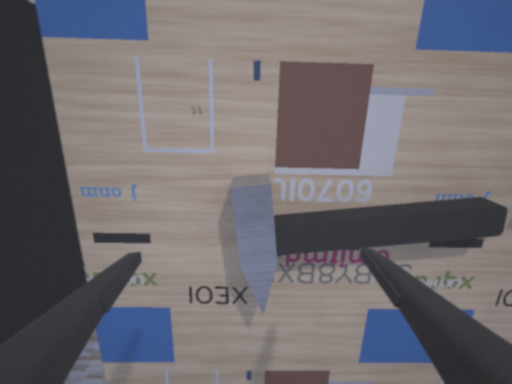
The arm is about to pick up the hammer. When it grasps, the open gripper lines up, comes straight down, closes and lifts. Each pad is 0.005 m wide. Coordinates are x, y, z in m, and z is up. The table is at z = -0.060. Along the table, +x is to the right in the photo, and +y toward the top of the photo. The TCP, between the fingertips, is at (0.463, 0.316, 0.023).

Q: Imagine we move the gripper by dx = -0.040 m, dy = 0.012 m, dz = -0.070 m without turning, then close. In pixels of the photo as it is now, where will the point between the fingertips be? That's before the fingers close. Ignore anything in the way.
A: (191, 185)

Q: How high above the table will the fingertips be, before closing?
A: 0.012 m

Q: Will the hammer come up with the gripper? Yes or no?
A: No

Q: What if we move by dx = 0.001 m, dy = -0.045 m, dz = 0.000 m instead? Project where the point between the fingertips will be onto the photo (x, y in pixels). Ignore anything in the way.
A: (253, 332)

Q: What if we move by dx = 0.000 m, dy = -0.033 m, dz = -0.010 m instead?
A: (252, 298)
